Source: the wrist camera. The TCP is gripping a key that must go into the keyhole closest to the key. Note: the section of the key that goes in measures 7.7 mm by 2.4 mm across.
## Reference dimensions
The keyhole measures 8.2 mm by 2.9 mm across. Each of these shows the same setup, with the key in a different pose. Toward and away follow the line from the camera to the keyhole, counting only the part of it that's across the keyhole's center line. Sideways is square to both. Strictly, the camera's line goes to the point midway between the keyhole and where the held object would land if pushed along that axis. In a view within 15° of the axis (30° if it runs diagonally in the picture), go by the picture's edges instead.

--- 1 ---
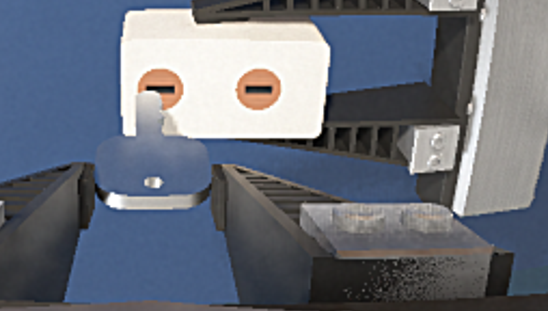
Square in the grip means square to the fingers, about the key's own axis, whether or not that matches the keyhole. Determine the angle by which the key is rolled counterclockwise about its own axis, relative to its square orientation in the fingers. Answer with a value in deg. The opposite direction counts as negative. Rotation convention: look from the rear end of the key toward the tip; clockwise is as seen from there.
0
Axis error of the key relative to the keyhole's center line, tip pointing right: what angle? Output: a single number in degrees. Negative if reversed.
-2
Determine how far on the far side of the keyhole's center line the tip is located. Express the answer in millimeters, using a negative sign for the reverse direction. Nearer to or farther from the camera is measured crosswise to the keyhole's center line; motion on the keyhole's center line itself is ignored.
-2.6
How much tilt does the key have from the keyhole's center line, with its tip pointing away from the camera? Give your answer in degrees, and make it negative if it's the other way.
-2
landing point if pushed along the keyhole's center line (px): [149, 81]
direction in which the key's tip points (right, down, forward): [-0.04, -0.54, 0.84]

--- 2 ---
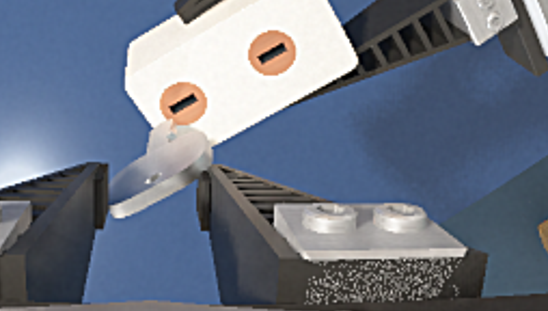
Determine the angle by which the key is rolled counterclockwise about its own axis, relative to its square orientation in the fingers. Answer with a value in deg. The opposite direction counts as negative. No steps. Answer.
31
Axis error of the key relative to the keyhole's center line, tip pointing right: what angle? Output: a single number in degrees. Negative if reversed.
2
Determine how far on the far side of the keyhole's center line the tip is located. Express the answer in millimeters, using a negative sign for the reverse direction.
5.1
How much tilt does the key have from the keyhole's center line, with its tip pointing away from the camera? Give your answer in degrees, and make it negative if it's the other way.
11
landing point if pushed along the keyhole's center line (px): [164, 120]
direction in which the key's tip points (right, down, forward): [0.04, -0.34, 0.94]

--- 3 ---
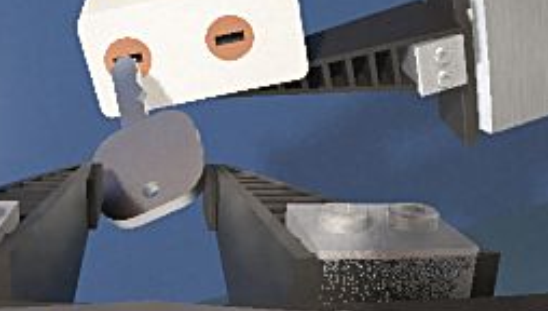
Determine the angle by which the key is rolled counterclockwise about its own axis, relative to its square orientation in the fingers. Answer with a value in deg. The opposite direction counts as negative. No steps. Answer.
26
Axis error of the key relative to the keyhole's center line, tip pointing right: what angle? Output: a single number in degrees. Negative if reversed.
-13
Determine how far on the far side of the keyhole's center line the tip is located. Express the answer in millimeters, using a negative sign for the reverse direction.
-3.2
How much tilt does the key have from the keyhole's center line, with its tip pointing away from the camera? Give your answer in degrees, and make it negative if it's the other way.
-16
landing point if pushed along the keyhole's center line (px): [124, 48]
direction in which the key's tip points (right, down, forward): [-0.19, -0.74, 0.64]

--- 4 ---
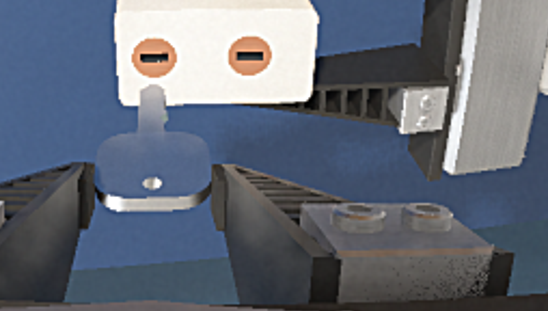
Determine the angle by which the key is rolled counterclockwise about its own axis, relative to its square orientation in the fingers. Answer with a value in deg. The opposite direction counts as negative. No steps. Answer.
3
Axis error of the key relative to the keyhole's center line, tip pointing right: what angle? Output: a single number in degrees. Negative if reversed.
0
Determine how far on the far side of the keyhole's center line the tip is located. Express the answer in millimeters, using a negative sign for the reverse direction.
-0.2
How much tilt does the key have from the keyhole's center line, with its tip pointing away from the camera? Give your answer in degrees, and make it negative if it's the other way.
0
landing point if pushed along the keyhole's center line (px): [153, 57]
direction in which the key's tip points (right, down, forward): [-0.01, -0.58, 0.82]

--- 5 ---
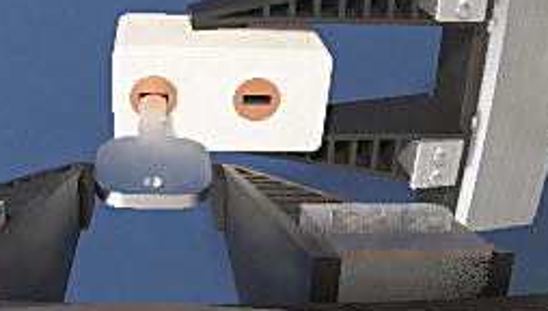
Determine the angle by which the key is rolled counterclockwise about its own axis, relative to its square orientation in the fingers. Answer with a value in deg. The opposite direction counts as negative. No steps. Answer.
0
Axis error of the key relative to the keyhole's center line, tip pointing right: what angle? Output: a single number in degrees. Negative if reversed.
0
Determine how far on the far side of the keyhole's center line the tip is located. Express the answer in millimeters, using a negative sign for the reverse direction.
0.0
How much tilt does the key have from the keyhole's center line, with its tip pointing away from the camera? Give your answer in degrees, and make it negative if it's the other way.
0
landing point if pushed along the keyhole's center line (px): [153, 97]
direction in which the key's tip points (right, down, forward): [-0.01, -0.52, 0.86]

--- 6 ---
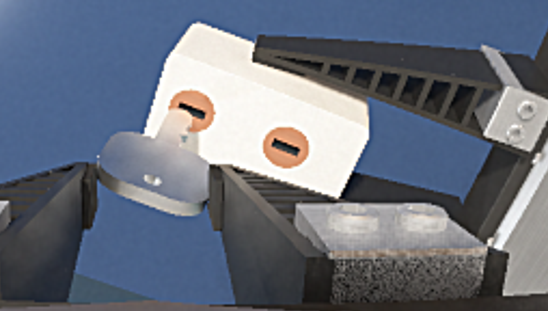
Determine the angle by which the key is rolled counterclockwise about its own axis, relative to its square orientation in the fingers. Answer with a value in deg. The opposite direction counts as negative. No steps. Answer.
-16
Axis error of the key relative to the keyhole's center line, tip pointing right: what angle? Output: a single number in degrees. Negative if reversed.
-2
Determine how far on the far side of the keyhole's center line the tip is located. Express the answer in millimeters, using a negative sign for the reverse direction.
-0.2
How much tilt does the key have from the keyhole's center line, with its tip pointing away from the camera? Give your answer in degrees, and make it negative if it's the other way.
7
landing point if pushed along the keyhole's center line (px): [186, 107]
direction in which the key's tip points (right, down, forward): [0.18, -0.42, 0.89]

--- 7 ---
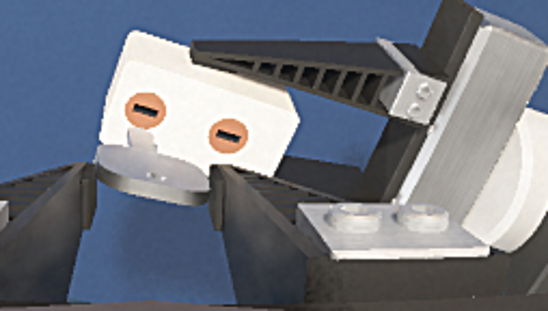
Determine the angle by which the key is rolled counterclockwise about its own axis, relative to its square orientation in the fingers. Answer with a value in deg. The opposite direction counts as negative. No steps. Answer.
-14
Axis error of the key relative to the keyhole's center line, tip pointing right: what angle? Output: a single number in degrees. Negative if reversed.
-5
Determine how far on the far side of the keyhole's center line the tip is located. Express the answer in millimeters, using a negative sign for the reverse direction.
-6.2
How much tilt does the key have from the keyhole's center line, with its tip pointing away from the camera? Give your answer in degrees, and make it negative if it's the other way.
14
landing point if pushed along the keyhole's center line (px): [141, 93]
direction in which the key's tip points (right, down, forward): [-0.11, -0.30, 0.95]

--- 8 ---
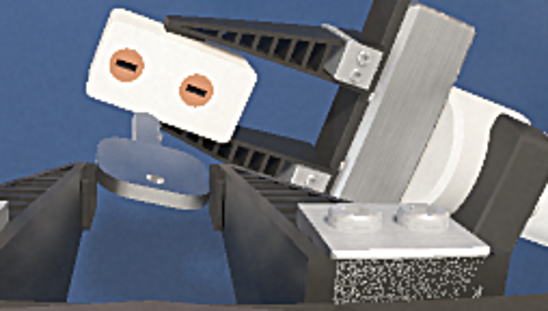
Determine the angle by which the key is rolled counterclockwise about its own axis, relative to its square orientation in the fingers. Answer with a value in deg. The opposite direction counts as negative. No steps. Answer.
-14
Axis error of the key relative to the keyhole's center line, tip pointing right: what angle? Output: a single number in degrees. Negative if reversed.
0
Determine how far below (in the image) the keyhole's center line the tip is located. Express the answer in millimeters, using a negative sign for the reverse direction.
-3.1
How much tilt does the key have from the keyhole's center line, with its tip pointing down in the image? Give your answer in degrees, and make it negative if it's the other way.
0
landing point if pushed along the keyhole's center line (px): [139, 57]
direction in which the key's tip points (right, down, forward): [-0.06, -0.40, 0.91]
